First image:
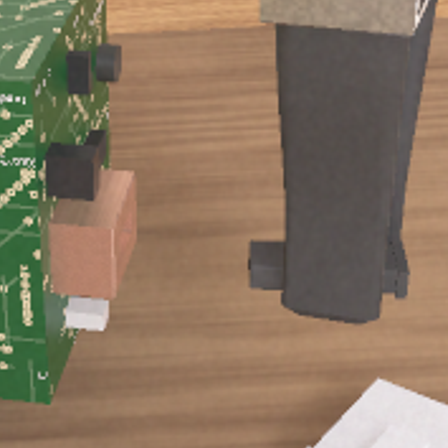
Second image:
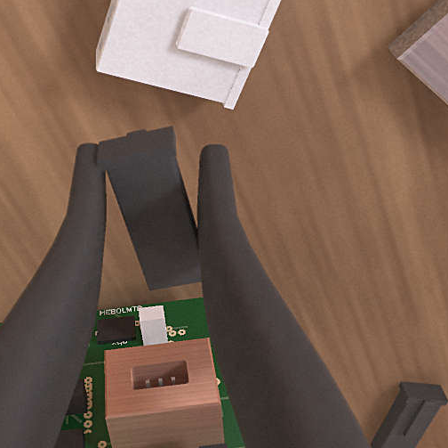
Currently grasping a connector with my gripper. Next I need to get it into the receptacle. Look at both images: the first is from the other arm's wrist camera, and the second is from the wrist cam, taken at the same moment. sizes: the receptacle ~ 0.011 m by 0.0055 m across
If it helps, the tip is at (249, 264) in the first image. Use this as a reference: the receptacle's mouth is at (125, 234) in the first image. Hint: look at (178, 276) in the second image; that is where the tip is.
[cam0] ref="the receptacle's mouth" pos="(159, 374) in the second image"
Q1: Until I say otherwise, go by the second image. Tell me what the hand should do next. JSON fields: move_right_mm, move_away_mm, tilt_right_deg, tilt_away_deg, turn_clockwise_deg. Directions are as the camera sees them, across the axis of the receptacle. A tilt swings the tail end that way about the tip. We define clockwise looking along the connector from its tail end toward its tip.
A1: {"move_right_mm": -6.0, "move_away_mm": 0.2, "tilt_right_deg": 8, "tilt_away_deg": -1, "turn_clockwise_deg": -4}
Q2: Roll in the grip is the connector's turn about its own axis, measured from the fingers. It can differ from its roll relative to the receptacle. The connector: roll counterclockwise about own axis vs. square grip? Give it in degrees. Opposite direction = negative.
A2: 0
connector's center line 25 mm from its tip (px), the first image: (385, 269)
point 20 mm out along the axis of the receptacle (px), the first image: (228, 244)
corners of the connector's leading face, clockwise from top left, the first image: (249, 238), (250, 266), (249, 290), (248, 262)
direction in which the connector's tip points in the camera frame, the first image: [-1.00, -0.04, 0.09]
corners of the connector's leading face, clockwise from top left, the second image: (149, 271), (207, 261), (209, 281), (149, 292)
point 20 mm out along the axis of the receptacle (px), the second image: (147, 300)
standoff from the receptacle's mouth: 24.8 mm
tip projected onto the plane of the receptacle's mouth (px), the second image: (190, 371)
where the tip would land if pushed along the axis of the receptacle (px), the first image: (119, 251)
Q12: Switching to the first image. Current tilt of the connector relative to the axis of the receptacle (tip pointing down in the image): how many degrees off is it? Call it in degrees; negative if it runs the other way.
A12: +3
